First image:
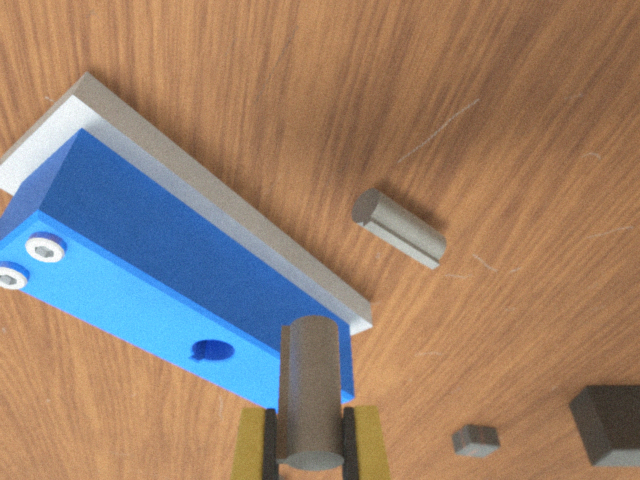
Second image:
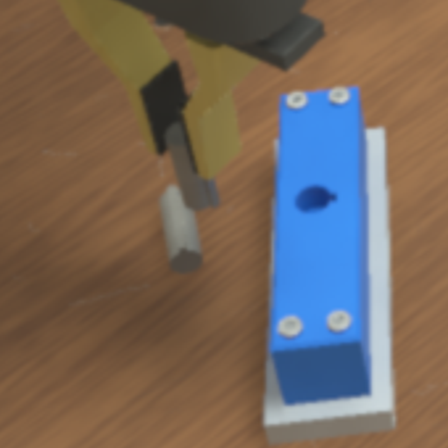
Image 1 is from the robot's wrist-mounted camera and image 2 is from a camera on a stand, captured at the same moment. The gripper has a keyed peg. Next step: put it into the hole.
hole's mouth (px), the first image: [213, 351]
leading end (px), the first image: [313, 328]
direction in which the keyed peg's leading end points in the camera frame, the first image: [-0.01, -0.74, 0.67]
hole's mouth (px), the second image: [312, 198]
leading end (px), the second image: [200, 197]
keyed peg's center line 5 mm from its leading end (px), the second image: [197, 185]
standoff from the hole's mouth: 0.62 cm
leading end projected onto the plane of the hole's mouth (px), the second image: [204, 211]
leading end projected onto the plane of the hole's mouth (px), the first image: [313, 304]
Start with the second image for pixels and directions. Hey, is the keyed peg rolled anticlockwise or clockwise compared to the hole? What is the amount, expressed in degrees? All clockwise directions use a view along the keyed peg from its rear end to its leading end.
clockwise, 38°
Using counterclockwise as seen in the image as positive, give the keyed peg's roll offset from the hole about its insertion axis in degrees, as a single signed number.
-38
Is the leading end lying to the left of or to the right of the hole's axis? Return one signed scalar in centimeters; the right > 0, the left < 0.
-3.08
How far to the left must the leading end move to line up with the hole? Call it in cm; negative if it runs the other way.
-3.08
